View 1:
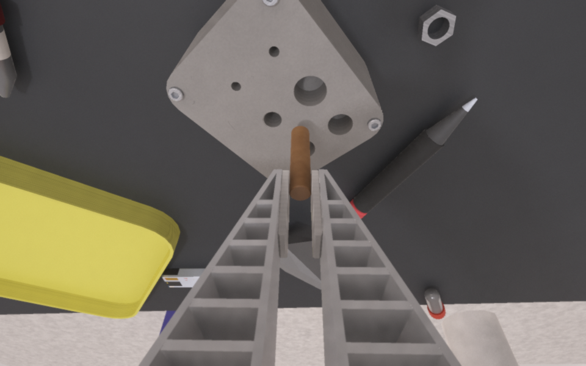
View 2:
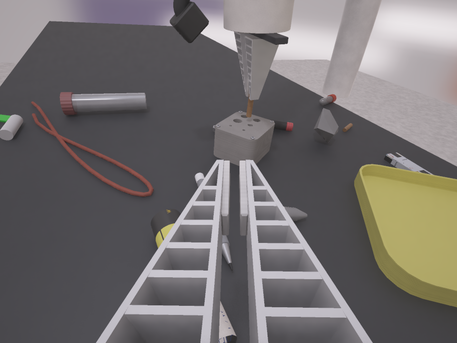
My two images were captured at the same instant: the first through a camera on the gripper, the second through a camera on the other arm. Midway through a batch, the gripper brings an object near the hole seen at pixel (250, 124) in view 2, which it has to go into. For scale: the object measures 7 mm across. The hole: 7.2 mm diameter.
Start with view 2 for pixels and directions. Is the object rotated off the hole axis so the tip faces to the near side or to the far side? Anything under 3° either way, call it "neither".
neither
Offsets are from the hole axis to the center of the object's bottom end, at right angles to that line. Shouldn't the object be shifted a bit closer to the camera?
Yes
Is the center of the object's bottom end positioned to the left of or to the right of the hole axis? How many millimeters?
Left, 4.0 mm
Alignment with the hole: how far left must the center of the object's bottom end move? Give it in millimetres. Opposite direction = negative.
-4.0
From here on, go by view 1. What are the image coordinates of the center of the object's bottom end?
(300, 132)
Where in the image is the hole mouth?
(272, 120)
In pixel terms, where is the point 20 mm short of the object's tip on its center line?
(300, 168)
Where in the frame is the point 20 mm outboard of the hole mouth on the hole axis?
(269, 152)
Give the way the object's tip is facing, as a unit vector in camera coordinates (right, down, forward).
[0.02, -0.71, 0.70]
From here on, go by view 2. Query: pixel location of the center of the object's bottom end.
(248, 116)
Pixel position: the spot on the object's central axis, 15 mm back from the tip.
(250, 105)
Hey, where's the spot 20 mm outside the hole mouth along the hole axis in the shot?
(252, 110)
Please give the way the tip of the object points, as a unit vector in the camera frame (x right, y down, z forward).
[-0.09, 0.81, 0.58]
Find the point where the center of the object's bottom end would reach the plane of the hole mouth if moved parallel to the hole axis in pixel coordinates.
(248, 121)
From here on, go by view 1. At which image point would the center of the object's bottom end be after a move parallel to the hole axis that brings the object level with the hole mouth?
(300, 122)
